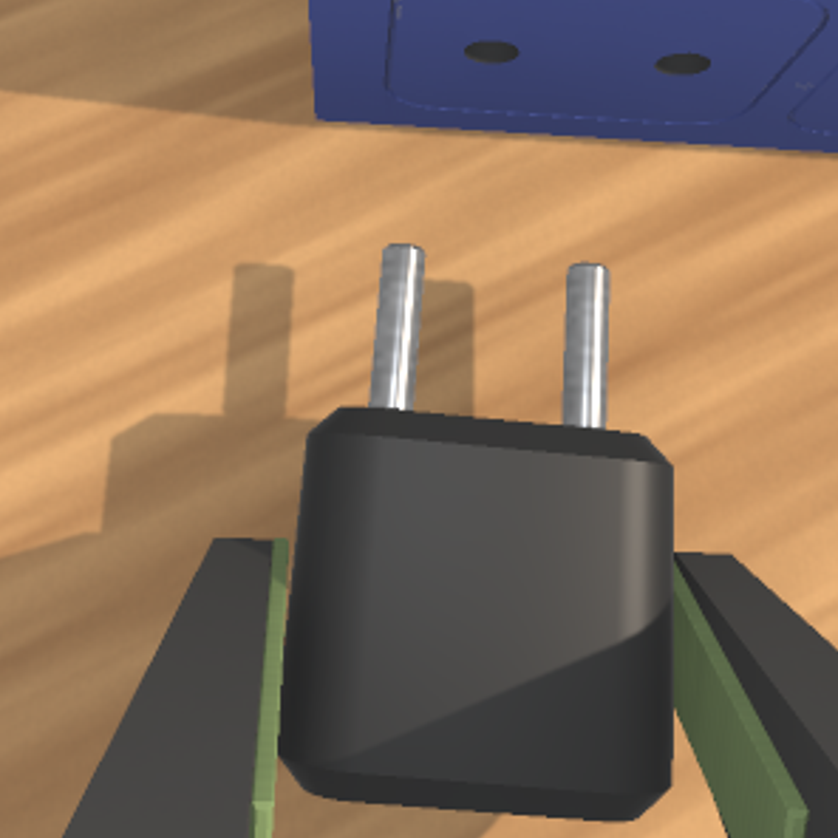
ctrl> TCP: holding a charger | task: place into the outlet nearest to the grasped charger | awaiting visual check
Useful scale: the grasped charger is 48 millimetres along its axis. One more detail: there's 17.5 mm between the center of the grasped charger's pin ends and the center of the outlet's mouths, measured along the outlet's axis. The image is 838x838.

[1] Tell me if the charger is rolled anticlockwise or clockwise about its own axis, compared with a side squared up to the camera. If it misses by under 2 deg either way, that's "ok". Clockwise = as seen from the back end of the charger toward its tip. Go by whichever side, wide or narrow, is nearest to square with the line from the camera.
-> clockwise

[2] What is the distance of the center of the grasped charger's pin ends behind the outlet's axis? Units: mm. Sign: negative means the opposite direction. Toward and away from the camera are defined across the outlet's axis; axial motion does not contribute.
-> 10.2

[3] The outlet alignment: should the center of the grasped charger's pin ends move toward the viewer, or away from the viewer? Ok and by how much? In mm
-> toward, 10.2 mm

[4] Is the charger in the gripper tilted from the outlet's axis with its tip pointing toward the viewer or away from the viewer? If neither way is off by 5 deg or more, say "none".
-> none

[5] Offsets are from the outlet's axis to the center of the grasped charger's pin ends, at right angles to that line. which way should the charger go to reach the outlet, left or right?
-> right

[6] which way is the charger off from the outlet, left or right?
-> left
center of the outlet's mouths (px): [587, 58]
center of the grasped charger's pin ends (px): [496, 256]
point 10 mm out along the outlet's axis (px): [588, 153]
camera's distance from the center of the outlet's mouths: 11.4 cm
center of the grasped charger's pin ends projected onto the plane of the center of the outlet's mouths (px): [499, 97]
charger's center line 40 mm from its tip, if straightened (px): [489, 696]
